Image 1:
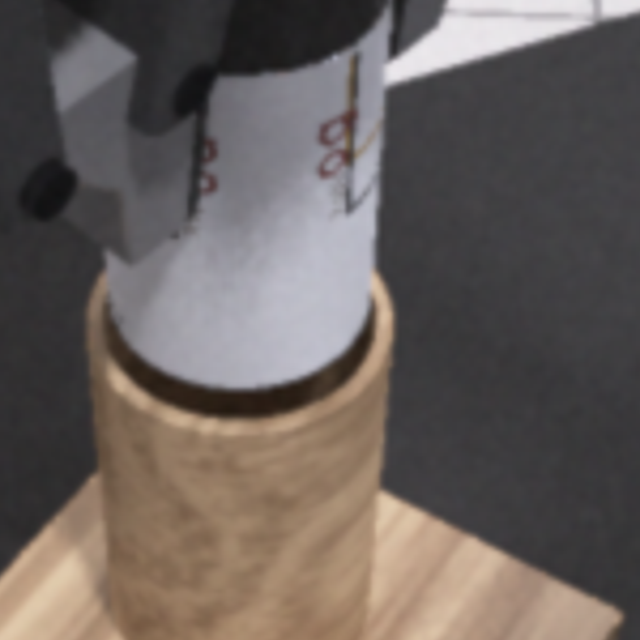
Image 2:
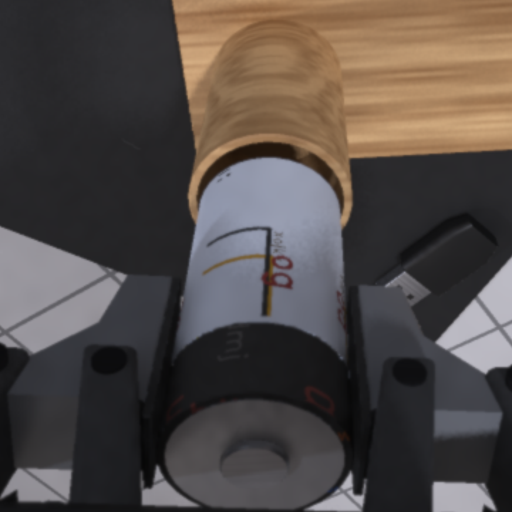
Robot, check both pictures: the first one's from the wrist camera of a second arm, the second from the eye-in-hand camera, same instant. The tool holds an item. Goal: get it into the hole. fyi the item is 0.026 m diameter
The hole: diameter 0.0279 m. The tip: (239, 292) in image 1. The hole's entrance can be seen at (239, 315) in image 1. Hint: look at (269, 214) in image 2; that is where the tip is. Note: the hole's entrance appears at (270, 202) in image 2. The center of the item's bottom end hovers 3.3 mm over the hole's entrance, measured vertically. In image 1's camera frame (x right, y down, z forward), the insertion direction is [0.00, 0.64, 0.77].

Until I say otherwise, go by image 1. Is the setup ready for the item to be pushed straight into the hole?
Yes. It's lined up and straight, so push it straight in.
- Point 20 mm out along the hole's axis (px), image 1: (239, 167)
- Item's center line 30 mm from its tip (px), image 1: (239, 55)
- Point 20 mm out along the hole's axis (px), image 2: (266, 278)
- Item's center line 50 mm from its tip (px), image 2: (255, 460)
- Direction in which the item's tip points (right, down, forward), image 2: [-0.01, -0.49, 0.87]
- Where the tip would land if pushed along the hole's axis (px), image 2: (270, 203)
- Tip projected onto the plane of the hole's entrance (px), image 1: (239, 315)
